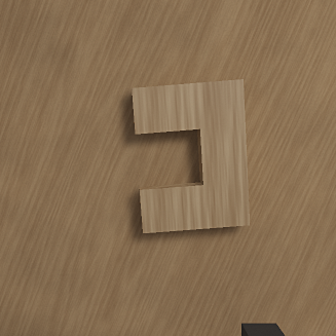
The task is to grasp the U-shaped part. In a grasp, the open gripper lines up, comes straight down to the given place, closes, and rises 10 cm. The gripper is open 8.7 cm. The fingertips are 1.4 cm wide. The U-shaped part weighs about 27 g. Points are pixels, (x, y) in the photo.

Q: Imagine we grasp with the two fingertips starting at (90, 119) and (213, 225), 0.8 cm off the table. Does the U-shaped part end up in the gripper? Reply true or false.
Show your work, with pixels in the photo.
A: Way in: a finger hits the U-shaped part at (233, 226).
Answer: false
